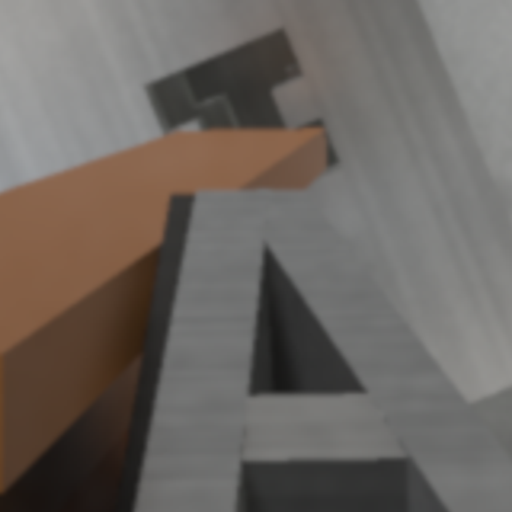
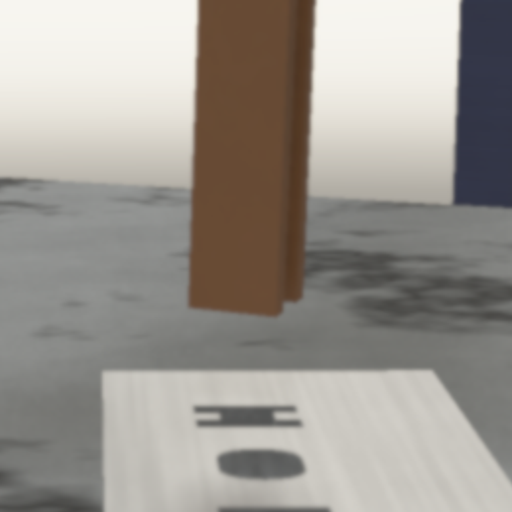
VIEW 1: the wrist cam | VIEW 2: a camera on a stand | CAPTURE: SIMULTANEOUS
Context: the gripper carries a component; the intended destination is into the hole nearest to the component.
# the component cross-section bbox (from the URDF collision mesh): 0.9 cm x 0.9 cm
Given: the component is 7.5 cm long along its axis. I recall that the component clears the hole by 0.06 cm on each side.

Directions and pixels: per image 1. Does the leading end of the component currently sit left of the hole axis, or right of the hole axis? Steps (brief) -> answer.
Tip at x=253, y=203, hole at x=242, y=126
Gap along the axis ≈ 10.6 mm
Pushed straight in, it lands at x=264, y=179
Its miss has a component of 22.2 px right
Scale that way ≈ 14.82 px/mm
Offset = 22.2 / 14.82 = 1.5 mm
=> Right

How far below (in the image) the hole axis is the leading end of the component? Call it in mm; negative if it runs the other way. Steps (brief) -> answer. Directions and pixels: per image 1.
Tip at x=253, y=203, hole at x=242, y=126
Gap along the axis ≈ 10.6 mm
Pushed straight in, it lands at x=264, y=179
Its miss has a component of 52.5 px down in the image
Scale that way ≈ 14.87 px/mm
Offset = 52.5 / 14.87 = 3.5 mm
=> +3.5

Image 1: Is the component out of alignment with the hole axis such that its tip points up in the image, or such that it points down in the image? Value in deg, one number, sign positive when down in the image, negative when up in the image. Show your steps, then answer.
Tip at x=253, y=203
50 mm back along its center line: x=71, y=352
If it were straight, that would be at x=141, y=444
The difference has a component of 90.6 px up in the image
At about 31.0 px/mm, that's 90.6 / 31.0 = 2.9 mm
Its rear end leans asin(2.9 / 50) = 3° that way, so its tip points down in the image
=> +3

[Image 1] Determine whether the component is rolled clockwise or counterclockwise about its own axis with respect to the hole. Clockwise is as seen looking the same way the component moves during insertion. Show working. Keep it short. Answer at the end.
Across its tip, its midline runs from x=252, y=129 to x=254, y=278
Matched to the hole, that would run from x=225, y=135 to x=281, y=273
So it's rolled about 21° clockwise
=> Clockwise

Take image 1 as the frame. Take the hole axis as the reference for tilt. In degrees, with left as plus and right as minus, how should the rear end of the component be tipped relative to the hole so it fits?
-3°

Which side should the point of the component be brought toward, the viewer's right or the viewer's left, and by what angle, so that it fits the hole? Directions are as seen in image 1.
The viewer's left, 3°
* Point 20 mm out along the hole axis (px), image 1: x=214, y=166
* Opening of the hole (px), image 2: x=247, y=416
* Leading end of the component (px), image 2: x=246, y=302
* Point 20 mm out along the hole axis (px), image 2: x=250, y=213
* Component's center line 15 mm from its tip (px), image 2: x=251, y=151
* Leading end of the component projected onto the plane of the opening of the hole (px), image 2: x=244, y=408
